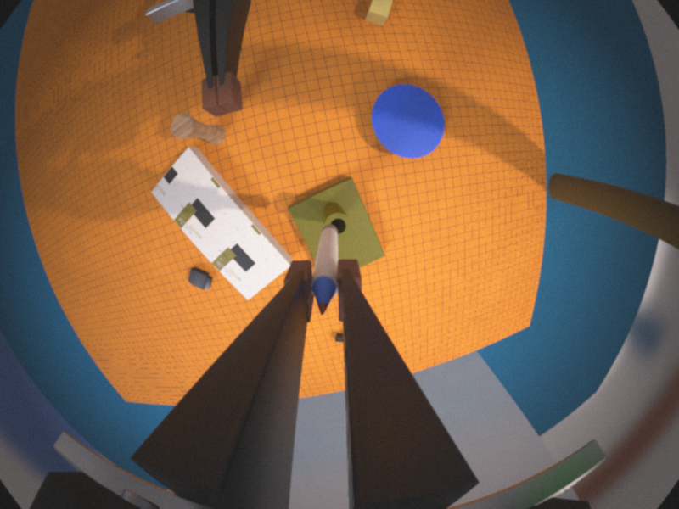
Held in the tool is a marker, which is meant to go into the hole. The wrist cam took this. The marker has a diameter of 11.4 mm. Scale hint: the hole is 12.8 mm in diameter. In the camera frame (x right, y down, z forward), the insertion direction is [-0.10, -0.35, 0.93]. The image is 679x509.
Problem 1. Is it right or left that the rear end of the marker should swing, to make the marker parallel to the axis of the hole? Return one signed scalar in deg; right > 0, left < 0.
5

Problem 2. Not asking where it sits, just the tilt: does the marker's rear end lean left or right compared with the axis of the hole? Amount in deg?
left, 5°

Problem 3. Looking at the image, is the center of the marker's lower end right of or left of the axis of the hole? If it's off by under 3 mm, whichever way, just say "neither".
left

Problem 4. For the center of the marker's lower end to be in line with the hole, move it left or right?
right

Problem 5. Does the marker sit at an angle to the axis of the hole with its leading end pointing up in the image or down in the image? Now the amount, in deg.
0°
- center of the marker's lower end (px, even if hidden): (329, 231)
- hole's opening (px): (338, 226)
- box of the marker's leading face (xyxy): [323, 225, 336, 237]
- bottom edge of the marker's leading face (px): (329, 237)
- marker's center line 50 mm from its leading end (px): (327, 255)
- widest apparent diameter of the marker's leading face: 13 px
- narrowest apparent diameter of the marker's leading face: 12 px
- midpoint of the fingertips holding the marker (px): (325, 280)
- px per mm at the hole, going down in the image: 1.2
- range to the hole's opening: 20.0 cm
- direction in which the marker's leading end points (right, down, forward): [-0.01, -0.35, 0.94]

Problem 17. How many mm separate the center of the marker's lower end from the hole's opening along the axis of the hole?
Can't tell exactly from this far: probably 1 to 22 mm. A closer look would settle it.
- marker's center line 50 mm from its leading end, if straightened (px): (335, 255)
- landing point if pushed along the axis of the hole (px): (328, 227)
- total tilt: 5°
